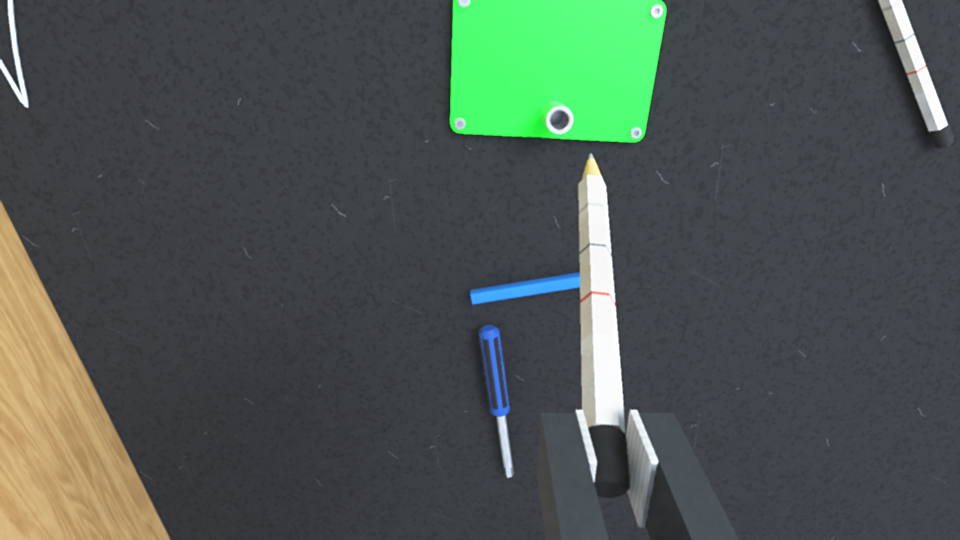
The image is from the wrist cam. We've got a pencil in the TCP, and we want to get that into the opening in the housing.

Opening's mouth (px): (559,120)
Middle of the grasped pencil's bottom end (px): (590,154)
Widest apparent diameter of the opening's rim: 20 px
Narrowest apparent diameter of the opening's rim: 18 px
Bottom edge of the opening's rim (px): (559,130)
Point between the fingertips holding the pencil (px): (601,440)
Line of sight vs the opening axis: 11.6 deg
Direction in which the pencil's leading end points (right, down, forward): [0.12, -0.70, 0.70]
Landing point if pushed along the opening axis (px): (559,121)
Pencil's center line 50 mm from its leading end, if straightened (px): (623,188)
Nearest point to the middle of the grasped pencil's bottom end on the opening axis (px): (591,152)
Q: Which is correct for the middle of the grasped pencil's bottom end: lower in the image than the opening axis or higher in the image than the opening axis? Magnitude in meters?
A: Lower, 0.0007 m
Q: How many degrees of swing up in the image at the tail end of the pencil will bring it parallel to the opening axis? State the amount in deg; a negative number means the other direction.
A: 20.6
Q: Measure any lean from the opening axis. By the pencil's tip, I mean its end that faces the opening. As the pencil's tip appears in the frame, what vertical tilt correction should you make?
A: Tip tilted down
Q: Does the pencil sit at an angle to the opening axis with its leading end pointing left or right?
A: Right
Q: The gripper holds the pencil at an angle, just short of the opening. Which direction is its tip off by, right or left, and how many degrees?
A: Right, 7.2 degrees
